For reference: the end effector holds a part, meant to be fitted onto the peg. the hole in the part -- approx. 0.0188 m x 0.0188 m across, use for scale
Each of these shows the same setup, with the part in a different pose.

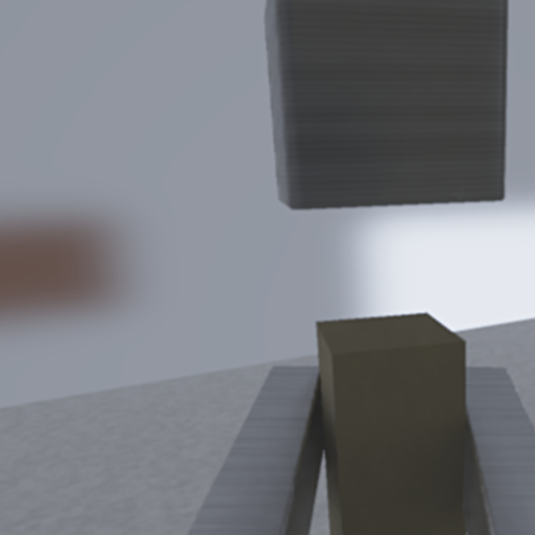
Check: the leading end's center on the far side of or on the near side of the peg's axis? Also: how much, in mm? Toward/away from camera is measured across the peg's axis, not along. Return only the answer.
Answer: 0.0 mm
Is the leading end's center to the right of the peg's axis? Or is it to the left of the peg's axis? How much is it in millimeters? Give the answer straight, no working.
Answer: 0.0 mm
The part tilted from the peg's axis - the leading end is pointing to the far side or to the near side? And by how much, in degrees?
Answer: 0°
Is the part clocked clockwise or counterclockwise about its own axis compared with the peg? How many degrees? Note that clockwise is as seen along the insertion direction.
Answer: 0°
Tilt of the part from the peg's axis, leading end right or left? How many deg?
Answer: 0°
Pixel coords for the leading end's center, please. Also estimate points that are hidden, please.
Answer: (380, 200)
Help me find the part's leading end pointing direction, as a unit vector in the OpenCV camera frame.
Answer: [0.03, 0.97, 0.25]

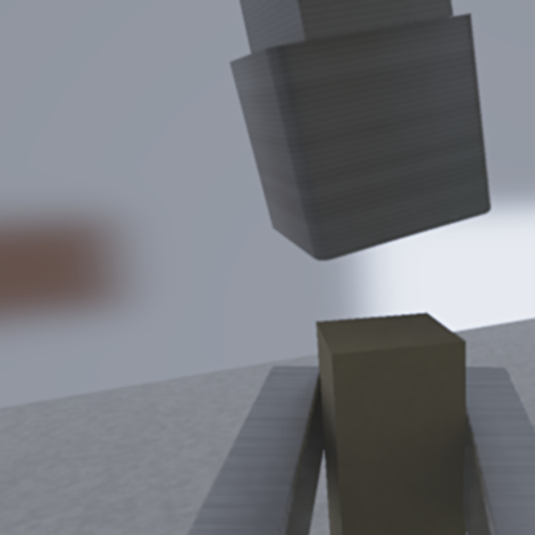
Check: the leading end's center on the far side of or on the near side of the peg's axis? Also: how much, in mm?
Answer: Far side, 7.6 mm
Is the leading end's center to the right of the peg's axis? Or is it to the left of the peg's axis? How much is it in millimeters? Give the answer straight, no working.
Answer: Left, 0.9 mm
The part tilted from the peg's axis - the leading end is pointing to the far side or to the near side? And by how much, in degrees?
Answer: Far side, 9°
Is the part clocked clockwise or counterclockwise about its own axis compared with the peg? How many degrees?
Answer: Counterclockwise, 10°
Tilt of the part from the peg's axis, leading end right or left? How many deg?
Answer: Right, 8°
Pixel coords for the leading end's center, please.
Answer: (374, 220)
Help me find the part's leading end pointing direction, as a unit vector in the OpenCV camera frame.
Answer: [0.17, 0.90, 0.41]

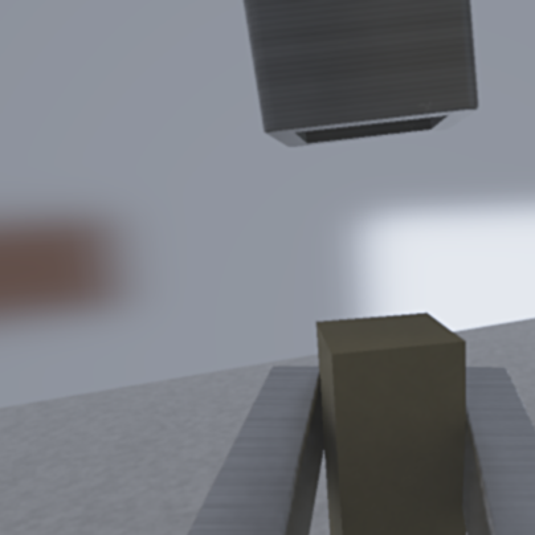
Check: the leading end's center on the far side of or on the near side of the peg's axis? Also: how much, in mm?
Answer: Far side, 4.6 mm
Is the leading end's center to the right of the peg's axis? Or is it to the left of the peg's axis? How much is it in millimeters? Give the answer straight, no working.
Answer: Left, 1.0 mm
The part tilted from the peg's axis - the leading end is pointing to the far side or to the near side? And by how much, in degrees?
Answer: Near side, 1°
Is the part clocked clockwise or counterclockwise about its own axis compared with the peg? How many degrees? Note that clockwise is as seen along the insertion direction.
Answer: Clockwise, 10°
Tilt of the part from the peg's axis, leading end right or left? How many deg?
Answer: Right, 5°
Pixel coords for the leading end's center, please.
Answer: (370, 130)
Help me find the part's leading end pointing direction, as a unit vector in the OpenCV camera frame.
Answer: [0.11, 0.97, 0.23]

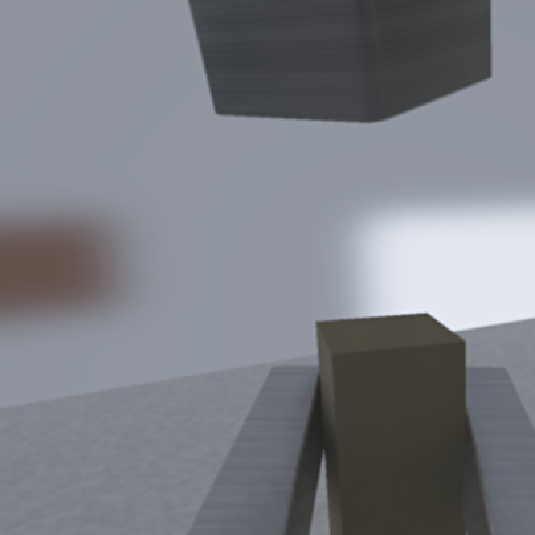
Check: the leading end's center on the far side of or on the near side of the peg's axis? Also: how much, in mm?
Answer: Near side, 1.9 mm
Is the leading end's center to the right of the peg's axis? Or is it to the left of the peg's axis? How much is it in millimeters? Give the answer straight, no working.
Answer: Left, 2.5 mm
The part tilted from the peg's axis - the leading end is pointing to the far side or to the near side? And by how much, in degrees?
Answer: Far side, 16°
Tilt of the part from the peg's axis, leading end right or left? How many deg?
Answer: Right, 5°
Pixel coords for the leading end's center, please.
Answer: (356, 96)
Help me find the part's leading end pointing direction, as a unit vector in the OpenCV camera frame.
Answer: [0.09, 0.86, 0.51]

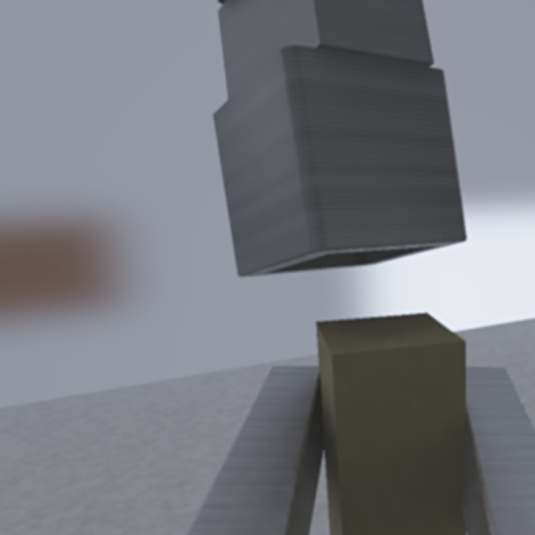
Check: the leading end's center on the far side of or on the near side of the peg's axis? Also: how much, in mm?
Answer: Far side, 6.6 mm
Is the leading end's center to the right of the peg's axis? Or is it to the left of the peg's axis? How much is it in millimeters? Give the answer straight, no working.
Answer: Left, 4.5 mm
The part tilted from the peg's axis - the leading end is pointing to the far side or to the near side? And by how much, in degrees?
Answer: Near side, 13°
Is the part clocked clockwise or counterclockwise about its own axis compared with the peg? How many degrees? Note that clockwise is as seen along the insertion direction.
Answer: Counterclockwise, 25°
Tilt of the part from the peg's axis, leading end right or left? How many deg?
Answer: Right, 6°
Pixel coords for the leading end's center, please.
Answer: (350, 259)
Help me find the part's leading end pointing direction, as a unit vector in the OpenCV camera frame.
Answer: [0.14, 0.99, 0.04]

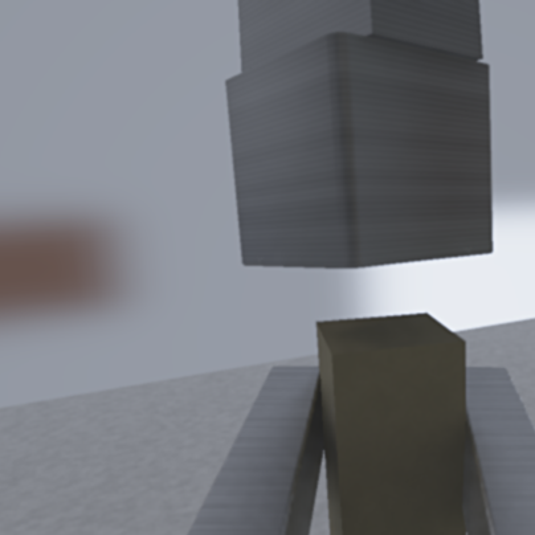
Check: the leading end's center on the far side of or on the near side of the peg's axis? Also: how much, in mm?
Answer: Far side, 0.9 mm
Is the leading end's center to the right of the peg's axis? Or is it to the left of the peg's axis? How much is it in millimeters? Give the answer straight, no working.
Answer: Left, 2.2 mm
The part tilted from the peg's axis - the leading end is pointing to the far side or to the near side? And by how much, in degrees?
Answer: Near side, 5°
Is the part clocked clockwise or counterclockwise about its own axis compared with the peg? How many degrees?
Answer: Counterclockwise, 29°
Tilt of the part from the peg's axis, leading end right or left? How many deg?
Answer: Right, 1°
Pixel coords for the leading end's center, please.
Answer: (366, 259)
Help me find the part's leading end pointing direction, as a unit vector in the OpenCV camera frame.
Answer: [0.05, 0.98, 0.17]

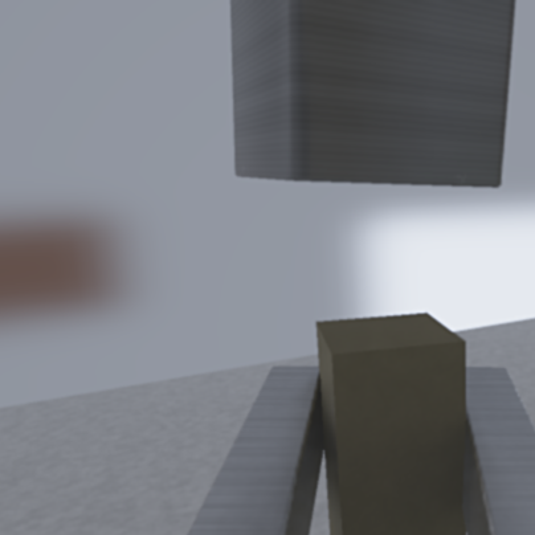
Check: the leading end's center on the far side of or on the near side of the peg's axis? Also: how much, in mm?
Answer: Near side, 4.9 mm
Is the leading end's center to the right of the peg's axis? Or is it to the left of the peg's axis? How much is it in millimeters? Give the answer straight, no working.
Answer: Left, 2.5 mm
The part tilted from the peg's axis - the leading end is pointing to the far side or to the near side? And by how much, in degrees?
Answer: 0°
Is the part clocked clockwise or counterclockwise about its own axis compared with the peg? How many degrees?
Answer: Counterclockwise, 14°
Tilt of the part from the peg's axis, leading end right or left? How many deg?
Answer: Left, 4°
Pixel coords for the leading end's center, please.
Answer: (360, 181)
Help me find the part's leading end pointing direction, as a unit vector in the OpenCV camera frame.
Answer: [-0.04, 0.97, 0.24]

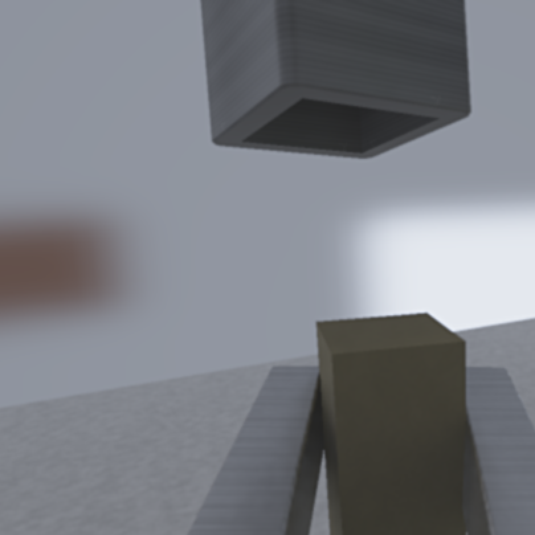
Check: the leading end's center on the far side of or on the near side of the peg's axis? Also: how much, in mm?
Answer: Far side, 0.7 mm
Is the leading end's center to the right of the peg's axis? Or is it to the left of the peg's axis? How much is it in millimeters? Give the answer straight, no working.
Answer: Left, 5.2 mm
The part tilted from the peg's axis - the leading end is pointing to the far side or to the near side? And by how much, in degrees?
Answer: Near side, 12°
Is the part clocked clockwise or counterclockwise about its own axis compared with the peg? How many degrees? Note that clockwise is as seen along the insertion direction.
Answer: Counterclockwise, 21°
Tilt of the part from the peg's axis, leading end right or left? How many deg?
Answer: Right, 1°
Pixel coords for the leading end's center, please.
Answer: (337, 130)
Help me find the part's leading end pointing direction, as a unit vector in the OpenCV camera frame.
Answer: [0.06, 1.00, 0.05]
